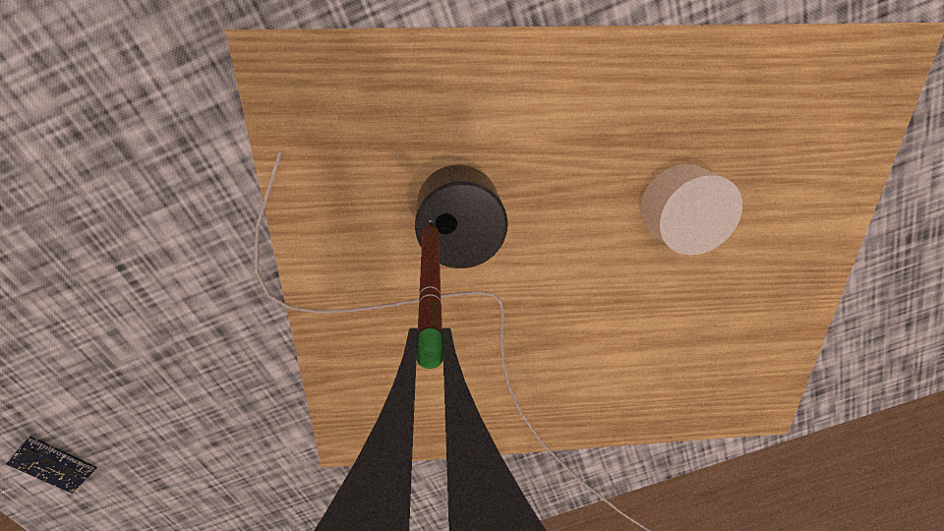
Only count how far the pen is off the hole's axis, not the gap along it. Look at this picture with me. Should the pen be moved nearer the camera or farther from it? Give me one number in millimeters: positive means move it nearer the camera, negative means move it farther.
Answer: -11 mm

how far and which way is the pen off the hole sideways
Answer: 8 mm left

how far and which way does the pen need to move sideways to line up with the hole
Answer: 8 mm right
